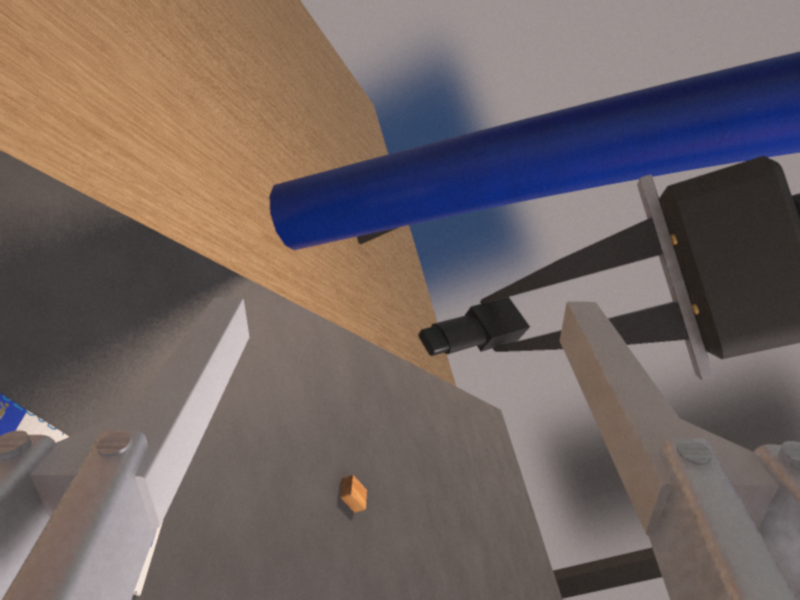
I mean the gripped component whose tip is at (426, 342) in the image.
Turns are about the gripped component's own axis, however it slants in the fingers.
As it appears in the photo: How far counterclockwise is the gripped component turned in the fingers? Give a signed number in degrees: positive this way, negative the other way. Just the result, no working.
27
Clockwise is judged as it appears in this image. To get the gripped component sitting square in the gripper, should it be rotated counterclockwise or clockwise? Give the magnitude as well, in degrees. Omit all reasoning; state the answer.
27° clockwise
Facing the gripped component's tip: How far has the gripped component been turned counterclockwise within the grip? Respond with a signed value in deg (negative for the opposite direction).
27
